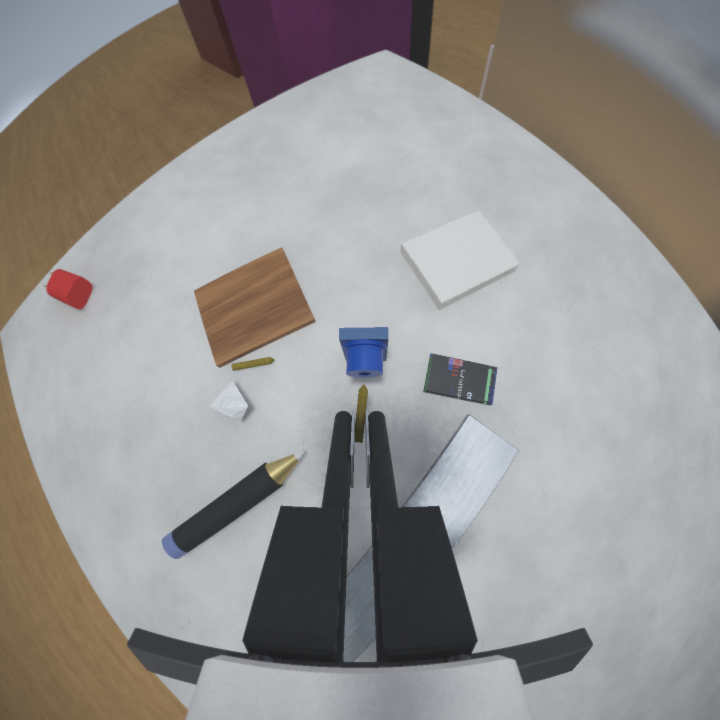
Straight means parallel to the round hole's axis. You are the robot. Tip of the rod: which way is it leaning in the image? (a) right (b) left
a
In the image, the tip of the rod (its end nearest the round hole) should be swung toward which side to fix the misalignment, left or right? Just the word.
left
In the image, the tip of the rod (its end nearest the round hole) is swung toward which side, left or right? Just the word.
right
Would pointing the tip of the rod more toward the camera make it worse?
Yes
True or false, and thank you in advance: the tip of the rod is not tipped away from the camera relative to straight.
True
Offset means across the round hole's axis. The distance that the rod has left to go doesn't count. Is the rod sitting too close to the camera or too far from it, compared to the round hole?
Too close
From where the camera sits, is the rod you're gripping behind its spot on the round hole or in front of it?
In front
